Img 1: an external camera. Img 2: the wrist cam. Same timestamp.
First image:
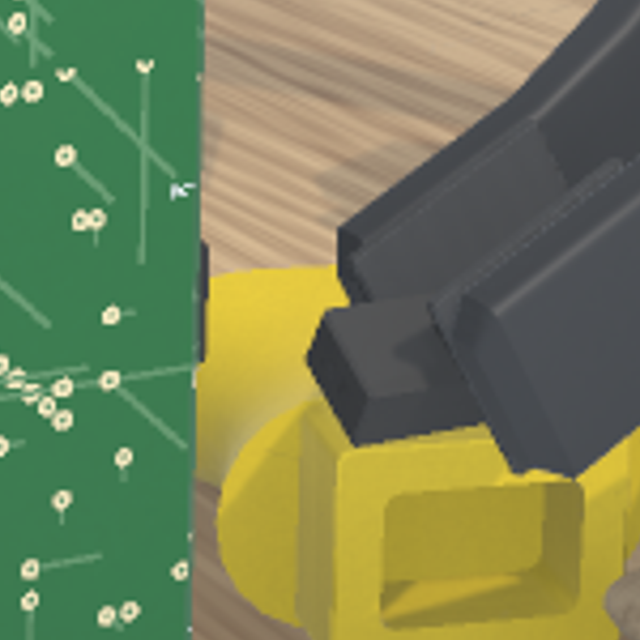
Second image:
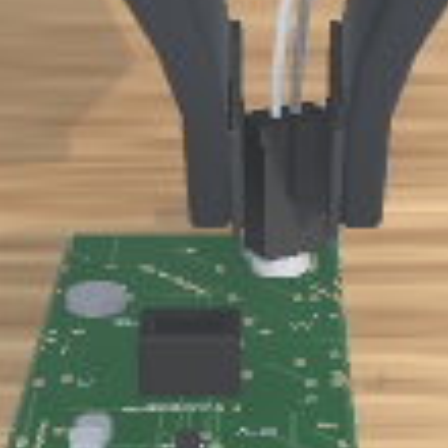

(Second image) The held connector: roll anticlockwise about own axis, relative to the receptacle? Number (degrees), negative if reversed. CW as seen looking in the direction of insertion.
30

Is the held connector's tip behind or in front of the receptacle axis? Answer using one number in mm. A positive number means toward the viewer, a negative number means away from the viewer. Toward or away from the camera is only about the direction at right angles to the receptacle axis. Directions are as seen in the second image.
-4.5

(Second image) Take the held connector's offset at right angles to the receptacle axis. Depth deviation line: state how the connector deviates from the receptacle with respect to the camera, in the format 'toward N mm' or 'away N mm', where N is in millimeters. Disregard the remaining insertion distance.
away 4.5 mm

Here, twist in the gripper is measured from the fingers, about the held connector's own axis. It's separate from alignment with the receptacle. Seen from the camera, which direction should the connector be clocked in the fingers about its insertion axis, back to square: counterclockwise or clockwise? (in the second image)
clockwise

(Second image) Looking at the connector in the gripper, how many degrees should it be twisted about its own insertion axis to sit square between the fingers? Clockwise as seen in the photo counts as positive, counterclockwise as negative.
30°
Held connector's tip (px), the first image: (336, 379)
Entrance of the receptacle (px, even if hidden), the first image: (171, 277)
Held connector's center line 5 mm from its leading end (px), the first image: (400, 368)
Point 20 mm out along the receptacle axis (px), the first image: (423, 241)
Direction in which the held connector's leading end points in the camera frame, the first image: [-0.84, 0.11, -0.53]
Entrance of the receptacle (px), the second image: (189, 322)
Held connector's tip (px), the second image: (285, 249)
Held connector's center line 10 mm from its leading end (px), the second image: (285, 163)
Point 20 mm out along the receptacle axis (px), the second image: (183, 148)
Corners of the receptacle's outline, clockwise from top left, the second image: (154, 312), (226, 312), (225, 332), (151, 332)
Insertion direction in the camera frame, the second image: [-0.01, 0.85, 0.52]
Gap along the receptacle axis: 6.7 mm
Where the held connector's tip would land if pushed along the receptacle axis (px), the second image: (285, 304)
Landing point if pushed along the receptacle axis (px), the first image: (246, 394)

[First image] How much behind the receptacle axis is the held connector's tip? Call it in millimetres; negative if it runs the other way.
-8.3
